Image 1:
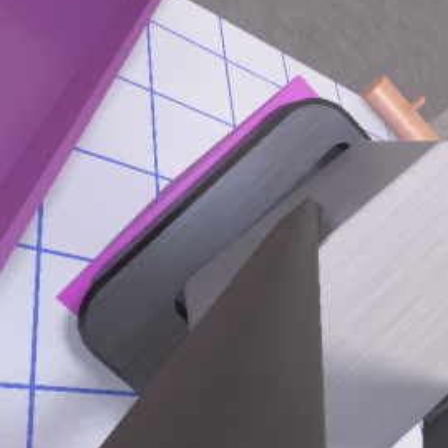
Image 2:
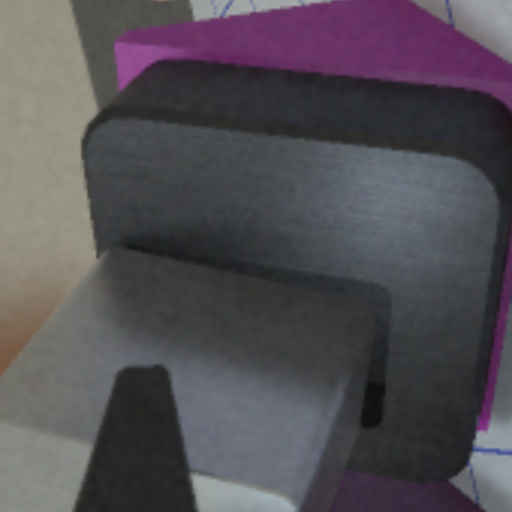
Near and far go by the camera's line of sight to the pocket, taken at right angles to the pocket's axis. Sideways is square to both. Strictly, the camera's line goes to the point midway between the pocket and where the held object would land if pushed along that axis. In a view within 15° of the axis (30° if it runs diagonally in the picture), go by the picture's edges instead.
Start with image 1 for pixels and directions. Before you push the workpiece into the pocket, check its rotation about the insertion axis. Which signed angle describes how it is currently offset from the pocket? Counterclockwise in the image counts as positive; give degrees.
-4°
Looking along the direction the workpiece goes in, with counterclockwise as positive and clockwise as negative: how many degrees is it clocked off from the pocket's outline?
-4°
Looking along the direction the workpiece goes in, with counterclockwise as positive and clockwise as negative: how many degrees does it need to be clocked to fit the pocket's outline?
4°
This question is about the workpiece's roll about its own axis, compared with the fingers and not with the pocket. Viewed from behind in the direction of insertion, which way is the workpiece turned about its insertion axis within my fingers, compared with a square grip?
Clockwise
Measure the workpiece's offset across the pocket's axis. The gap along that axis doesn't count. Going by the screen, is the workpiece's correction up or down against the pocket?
The correction is down on the screen.
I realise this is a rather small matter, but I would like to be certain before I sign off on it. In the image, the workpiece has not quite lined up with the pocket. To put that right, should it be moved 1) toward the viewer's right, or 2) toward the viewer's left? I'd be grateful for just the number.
2
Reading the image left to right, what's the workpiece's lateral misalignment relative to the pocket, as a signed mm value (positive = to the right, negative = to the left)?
+2.0 mm
